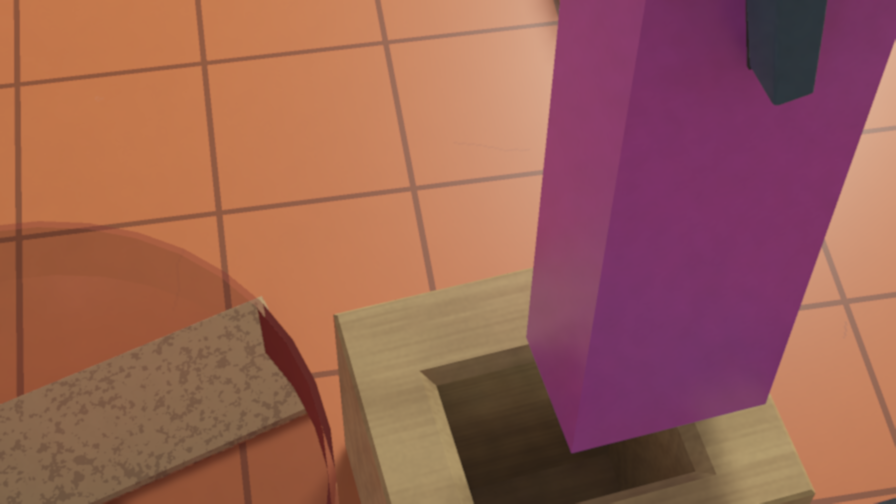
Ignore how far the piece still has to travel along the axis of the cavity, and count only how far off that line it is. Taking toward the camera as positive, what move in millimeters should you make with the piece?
6.7 mm
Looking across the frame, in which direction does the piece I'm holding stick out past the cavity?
To the right.
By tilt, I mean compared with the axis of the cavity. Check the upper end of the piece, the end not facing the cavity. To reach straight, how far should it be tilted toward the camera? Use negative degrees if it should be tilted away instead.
5°
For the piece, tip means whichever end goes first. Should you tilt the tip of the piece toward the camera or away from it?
away
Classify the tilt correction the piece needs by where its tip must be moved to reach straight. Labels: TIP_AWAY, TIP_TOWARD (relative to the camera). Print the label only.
TIP_AWAY
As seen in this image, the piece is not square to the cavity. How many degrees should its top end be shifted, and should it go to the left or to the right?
2 degrees, to the right
